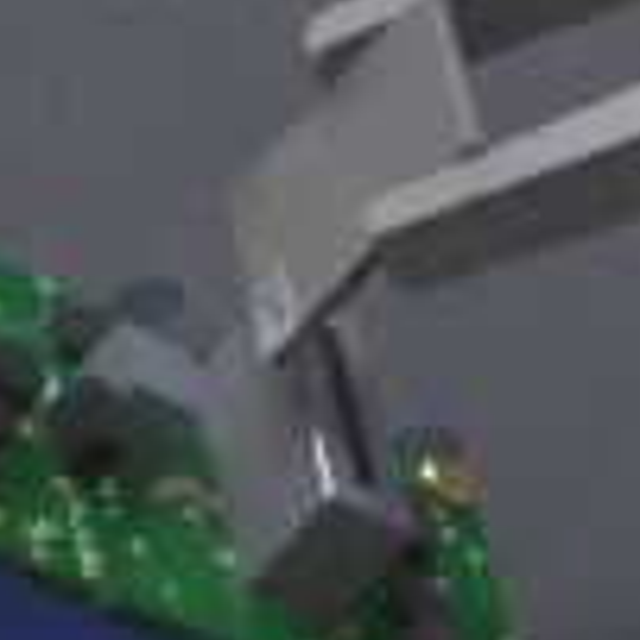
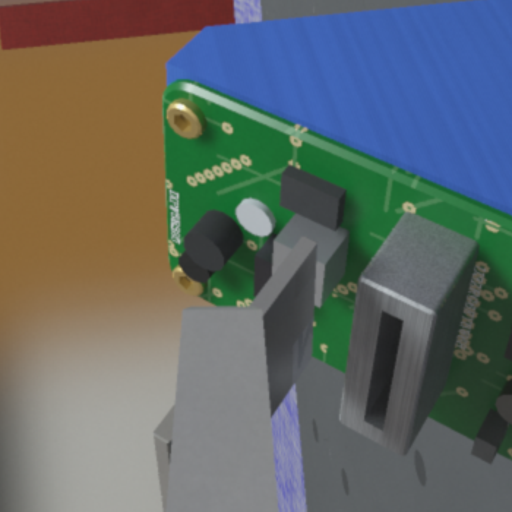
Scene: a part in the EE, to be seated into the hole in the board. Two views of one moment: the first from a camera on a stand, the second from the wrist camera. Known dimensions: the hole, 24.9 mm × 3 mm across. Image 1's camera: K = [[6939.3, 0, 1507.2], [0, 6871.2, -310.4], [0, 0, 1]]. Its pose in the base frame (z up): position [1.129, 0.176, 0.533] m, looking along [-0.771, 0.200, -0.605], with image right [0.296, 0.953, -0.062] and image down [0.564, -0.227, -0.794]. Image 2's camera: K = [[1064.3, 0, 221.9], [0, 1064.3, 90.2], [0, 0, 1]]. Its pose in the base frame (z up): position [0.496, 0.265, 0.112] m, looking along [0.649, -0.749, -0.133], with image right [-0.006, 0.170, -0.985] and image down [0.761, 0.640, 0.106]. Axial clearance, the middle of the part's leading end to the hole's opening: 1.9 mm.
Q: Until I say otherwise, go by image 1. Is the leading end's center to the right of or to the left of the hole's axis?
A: left

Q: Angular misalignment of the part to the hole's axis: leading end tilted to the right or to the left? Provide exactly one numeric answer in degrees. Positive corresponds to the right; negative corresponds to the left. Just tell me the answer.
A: -1

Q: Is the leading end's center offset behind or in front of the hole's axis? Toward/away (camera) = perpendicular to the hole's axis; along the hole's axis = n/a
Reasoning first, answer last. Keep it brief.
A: Image 1: leading end at (252, 285), hole at (346, 405)
Image 2: leading end at (308, 299), hole at (382, 373)
Let g be the gap along the axis, d the offset away from image 1's camera, and s the offset to the right in image 1
s ≈ -14.7 mm
In image 1 it looks 2.7 mm out along the axis: 0.9 g + 0.44 d + 0.01 s = 2.7
In image 2 it looks -2.6 mm out along the axis: 0.83 g - 0.52 d + 0.2 s = -2.6
Solving: g = 2.0 mm, d = 2.5 mm
Answer: behind
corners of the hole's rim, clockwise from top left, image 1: (313, 319), (337, 330), (381, 494), (356, 483)
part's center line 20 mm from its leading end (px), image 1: (380, 148)
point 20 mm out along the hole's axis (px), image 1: (474, 266)
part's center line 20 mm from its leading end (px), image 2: (225, 415)
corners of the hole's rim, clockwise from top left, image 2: (381, 310), (403, 320), (382, 431), (363, 420)
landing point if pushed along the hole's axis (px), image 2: (315, 289)
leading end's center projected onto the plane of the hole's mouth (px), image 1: (240, 298)

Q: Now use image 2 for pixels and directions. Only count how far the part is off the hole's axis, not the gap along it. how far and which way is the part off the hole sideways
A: 13.3 mm left

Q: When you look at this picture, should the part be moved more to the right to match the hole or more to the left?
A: right
